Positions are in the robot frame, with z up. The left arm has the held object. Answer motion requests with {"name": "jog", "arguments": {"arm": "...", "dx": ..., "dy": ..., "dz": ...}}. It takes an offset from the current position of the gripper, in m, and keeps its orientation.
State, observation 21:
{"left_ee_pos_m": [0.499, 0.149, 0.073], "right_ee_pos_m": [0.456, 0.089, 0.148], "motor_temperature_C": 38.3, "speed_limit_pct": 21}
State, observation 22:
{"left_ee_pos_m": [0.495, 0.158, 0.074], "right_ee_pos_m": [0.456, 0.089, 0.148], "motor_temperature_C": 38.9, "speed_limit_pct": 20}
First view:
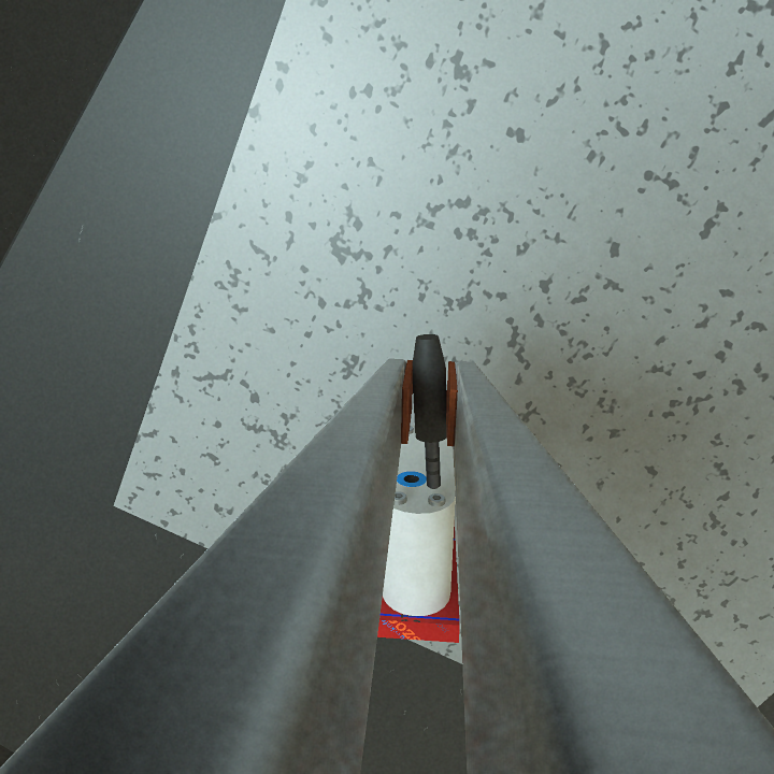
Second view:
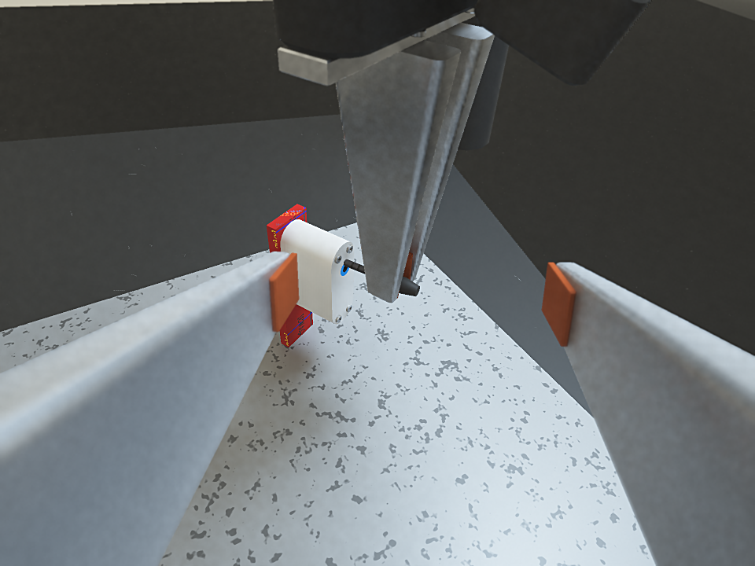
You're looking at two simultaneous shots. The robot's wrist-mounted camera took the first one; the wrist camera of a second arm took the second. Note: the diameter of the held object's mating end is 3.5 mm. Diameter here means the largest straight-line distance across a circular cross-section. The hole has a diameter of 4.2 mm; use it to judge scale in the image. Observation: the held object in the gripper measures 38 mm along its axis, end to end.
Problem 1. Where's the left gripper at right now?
[0.495, 0.158, 0.074]

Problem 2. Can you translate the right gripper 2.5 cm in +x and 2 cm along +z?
{"name": "jog", "arguments": {"arm": "right", "dx": 0.025, "dy": 0.000, "dz": 0.020}}

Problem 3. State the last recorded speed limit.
20%
